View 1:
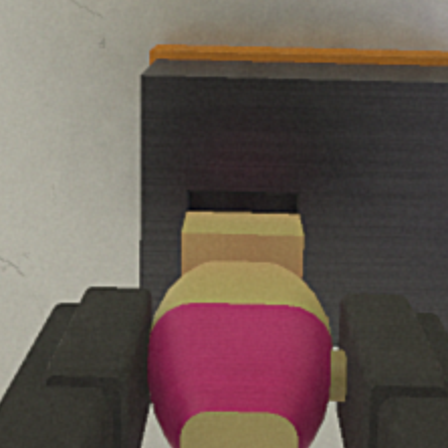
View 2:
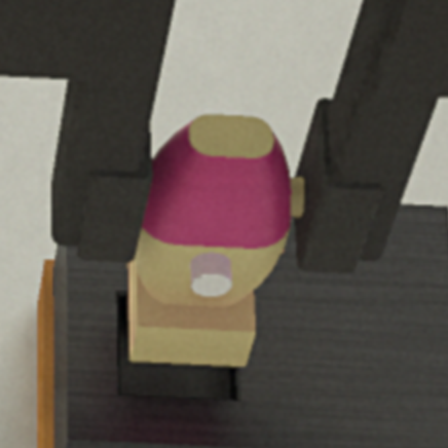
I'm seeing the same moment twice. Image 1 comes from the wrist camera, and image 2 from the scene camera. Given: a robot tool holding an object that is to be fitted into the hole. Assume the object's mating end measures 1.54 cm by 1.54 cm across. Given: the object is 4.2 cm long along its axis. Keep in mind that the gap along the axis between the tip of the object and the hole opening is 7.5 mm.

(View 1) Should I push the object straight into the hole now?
Yes. It's lined up and straight, so push it straight in.
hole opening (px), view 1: x=241, y=246
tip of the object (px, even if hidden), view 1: x=241, y=264
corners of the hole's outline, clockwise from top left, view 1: x=189, y=192, x=297, y=195, x=293, y=298, x=187, y=295
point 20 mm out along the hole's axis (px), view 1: x=241, y=302
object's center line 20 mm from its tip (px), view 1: x=240, y=329
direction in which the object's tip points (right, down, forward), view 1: [0.02, -0.15, 0.99]
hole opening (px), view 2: x=178, y=345
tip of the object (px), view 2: x=185, y=316
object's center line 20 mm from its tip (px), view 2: x=205, y=235
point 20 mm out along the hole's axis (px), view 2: x=197, y=267
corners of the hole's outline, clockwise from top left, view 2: x=119, y=293, x=233, y=298, x=238, y=398, x=120, y=392
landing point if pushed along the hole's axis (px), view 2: x=178, y=345
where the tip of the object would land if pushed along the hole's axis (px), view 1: x=241, y=246
